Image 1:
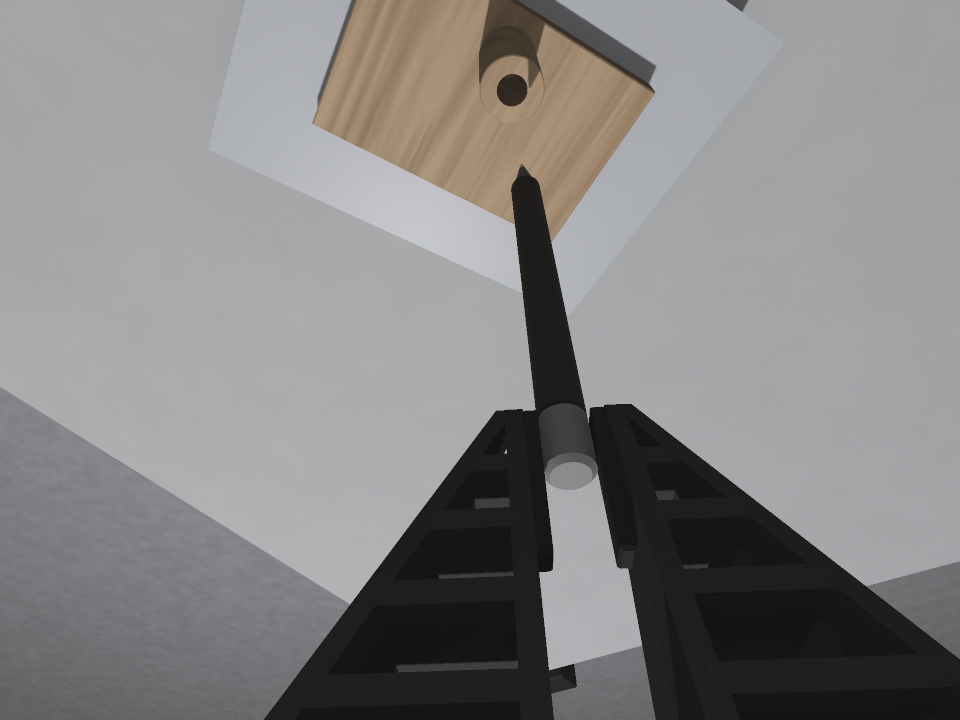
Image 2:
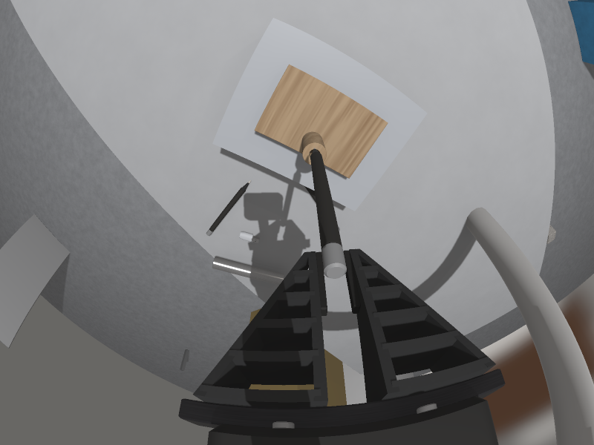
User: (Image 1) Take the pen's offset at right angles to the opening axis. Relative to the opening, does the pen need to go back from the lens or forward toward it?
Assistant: Forward toward the lens, 15.2 mm.

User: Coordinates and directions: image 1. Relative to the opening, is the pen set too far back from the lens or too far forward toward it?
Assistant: Too far back from the lens, 15.2 mm.

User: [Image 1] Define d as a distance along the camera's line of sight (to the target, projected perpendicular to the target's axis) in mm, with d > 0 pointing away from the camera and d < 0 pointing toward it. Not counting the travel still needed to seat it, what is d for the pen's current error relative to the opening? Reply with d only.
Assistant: 15.2

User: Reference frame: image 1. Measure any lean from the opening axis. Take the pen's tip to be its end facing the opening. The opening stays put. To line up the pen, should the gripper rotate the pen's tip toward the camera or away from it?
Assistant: Rotate the tip 2° toward the camera.

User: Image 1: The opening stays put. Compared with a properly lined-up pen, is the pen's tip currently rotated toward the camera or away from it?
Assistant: The tip is rotated 2° away from the camera.
